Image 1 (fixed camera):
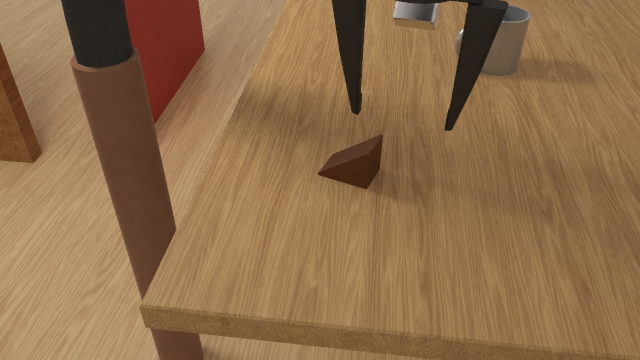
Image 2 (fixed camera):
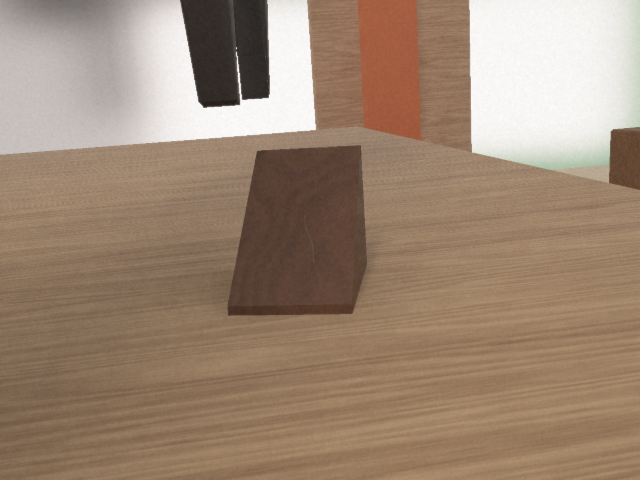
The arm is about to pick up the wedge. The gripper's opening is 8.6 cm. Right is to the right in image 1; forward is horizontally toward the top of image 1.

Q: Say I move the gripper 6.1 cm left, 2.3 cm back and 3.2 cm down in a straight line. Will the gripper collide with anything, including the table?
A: No.
